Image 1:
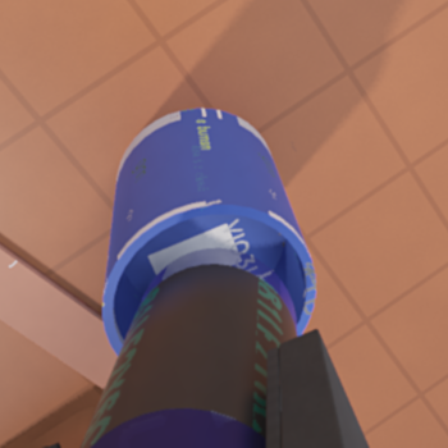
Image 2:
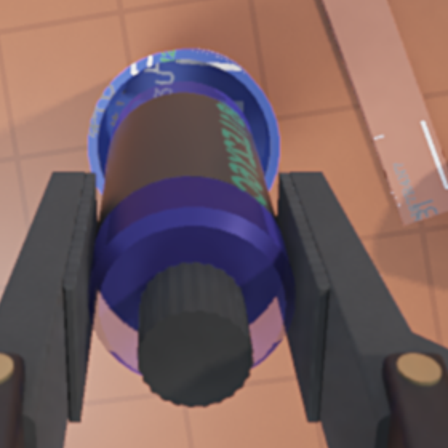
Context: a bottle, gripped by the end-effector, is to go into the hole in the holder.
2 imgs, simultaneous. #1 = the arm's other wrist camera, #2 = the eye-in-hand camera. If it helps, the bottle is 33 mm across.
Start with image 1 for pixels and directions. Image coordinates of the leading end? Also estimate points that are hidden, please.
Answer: (217, 322)
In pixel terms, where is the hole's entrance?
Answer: (212, 301)
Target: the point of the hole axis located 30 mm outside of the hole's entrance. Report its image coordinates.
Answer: (228, 426)
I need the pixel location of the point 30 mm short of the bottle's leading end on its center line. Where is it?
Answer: (201, 424)
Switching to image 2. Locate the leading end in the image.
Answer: (181, 145)
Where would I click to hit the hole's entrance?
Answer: (183, 146)
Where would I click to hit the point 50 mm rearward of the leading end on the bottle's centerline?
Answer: (189, 262)
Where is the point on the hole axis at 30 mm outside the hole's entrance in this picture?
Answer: (175, 166)
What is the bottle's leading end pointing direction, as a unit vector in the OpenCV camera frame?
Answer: [0.00, -0.30, 0.95]
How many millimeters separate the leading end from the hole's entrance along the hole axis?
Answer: 5 mm
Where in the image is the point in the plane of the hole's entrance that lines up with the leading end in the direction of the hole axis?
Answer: (182, 142)
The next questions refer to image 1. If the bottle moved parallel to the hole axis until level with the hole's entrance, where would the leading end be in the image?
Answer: (215, 304)
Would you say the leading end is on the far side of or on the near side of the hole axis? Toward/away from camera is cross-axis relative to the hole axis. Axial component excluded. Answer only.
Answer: Far side
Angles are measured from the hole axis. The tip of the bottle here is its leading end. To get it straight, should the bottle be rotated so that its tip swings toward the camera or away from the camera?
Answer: Toward the camera
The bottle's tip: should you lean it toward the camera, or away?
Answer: toward
